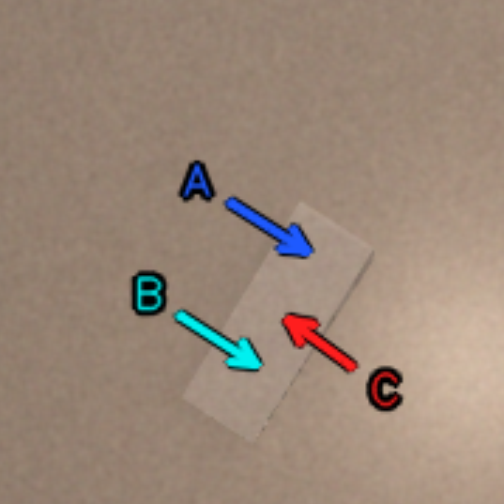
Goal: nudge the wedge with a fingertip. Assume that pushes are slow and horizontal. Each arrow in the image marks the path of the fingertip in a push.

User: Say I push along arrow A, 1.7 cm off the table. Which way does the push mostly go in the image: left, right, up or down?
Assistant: right

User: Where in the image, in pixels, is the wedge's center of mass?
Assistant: [293, 300]

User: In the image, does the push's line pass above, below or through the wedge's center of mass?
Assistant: Above it

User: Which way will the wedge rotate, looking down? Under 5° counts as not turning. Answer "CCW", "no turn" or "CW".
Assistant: CW
